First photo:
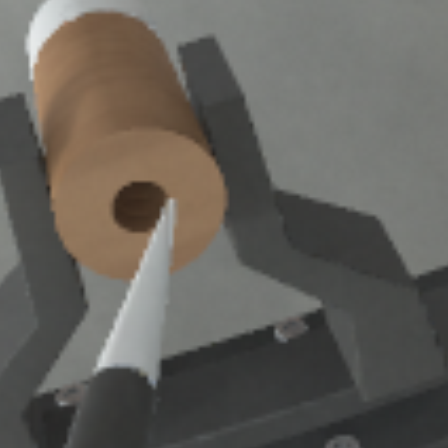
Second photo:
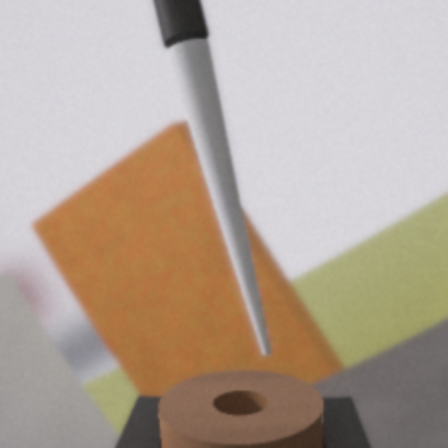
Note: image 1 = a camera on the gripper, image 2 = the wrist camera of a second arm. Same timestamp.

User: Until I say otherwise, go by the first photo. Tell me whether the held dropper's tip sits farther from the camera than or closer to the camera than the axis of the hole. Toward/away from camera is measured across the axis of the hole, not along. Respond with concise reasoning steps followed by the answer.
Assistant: The first photo: tip at (171, 203), hole at (140, 207)
The second photo: tip at (267, 354), hole at (240, 402)
Let g be the gap along the axis, d the offset away from the first photo's camera, and s the offset to the right in the first photo
s ≈ 3.3 mm
In the first photo it looks 0.6 mm out along the axis: 0.49 g + 0.87 d - 0.02 s = 0.6
In the second photo it looks 5.6 mm out along the axis: 0.89 g - 0.46 d - 0.01 s = 5.6
Solving: g = 5.2 mm, d = -2.2 mm
Answer: Closer
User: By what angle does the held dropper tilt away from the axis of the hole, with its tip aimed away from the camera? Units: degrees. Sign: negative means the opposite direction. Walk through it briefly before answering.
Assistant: Tip at (171, 203)
30 mm back along its center line: (134, 345)
If it were straight, that would be at (227, 365)
The difference has a component of 40.2 px closer to the camera
At about 9.48 px/mm, that's 40.2 / 9.48 = 4.2 mm
Its rear end leans asin(4.2 / 30) = 8° that way, so its tip points farther from the camera
Answer: 8
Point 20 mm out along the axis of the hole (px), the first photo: (169, 303)
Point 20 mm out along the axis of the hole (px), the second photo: (235, 234)
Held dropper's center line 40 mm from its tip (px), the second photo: (183, 28)
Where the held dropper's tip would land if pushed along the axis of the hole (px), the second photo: (268, 393)
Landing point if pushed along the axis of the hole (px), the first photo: (164, 181)
